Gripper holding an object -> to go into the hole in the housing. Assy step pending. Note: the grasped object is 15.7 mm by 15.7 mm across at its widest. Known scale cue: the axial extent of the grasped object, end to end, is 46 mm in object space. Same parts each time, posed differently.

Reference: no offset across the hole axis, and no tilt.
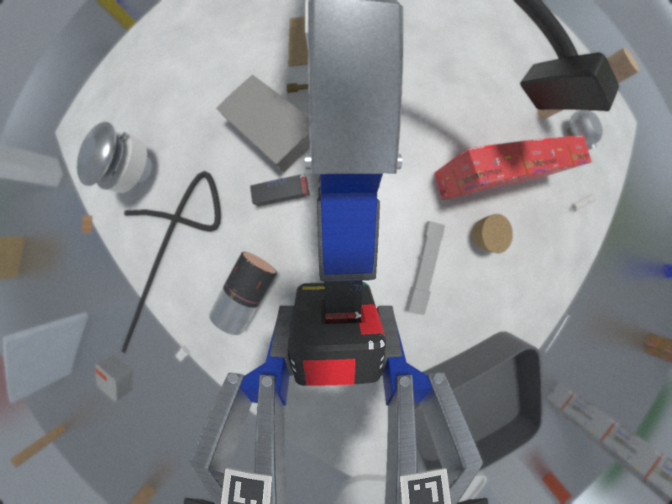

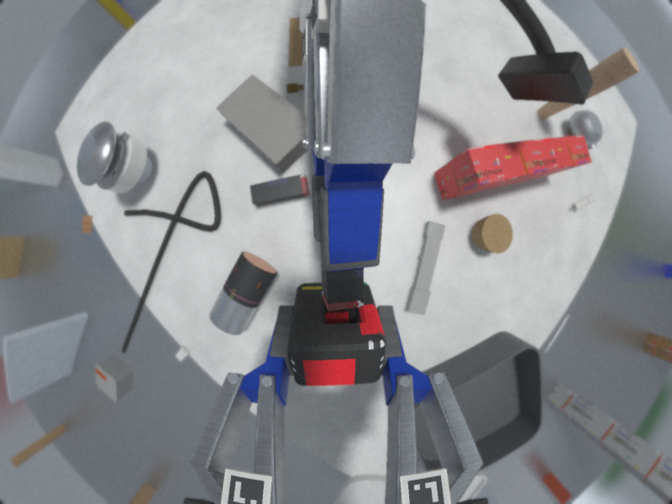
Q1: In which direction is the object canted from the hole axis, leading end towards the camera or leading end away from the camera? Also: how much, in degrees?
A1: towards, 6°
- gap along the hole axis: 5 mm

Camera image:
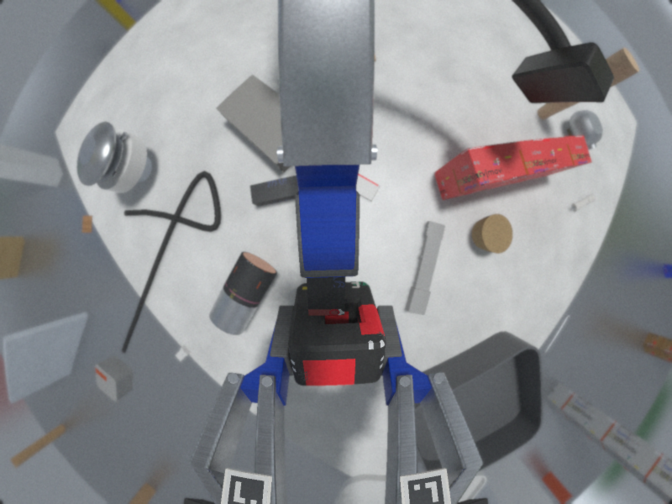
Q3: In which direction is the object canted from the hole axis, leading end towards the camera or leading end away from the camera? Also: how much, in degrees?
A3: away, 1°
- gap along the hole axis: 3 mm
